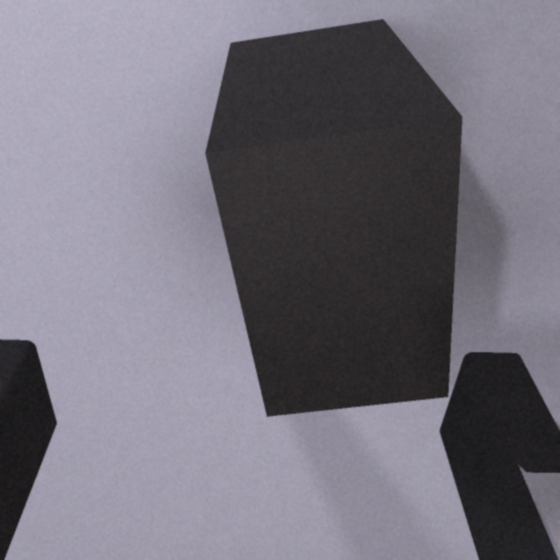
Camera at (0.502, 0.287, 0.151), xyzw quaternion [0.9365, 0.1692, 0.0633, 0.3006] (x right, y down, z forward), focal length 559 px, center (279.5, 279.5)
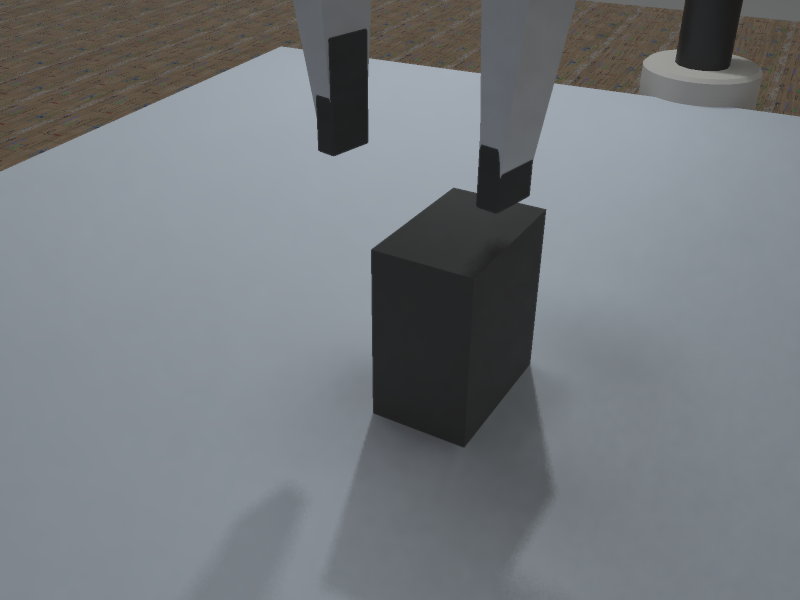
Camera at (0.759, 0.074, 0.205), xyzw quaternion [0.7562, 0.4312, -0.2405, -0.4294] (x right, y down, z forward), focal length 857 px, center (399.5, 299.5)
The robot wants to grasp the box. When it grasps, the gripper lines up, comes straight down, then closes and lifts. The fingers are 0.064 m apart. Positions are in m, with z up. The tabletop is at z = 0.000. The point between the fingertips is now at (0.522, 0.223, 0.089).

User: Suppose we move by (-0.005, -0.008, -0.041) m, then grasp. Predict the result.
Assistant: A finger hits the box on the way in.

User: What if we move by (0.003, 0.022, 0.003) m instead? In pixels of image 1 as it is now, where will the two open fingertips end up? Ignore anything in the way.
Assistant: (83, 297) and (552, 311)
